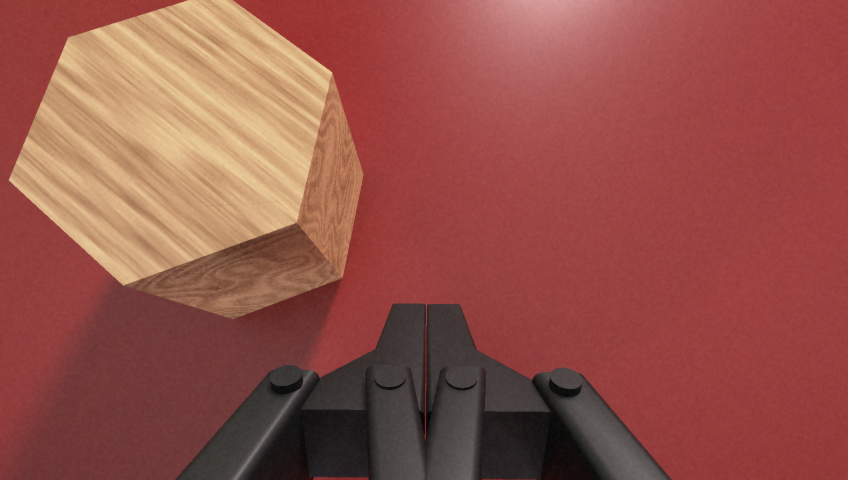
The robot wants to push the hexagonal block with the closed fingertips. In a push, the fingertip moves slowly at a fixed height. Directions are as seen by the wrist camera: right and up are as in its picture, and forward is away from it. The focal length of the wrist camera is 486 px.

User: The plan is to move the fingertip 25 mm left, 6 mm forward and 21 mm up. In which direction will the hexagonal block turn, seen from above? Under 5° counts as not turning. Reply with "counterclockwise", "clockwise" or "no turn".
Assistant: no turn
